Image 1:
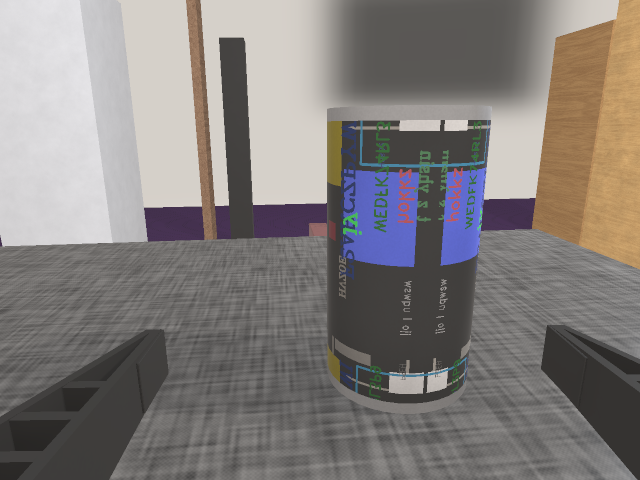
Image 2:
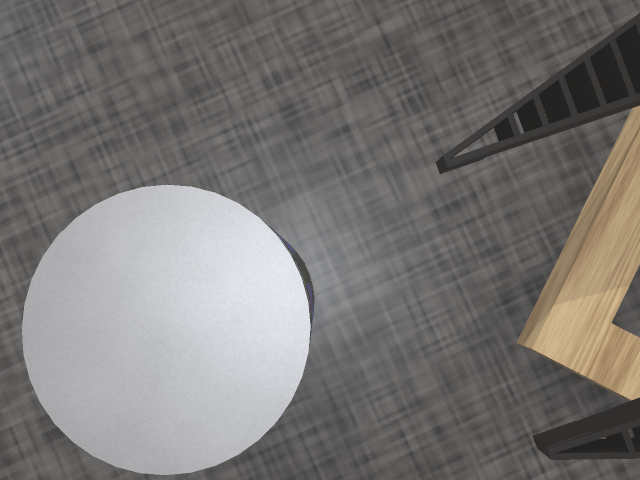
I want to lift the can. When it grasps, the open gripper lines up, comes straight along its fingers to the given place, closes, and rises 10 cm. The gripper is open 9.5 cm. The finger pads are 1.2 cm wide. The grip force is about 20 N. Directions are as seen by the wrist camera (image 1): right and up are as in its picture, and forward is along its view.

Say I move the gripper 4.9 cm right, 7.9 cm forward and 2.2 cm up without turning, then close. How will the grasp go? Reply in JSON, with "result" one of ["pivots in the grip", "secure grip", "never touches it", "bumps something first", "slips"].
{"result": "bumps something first"}
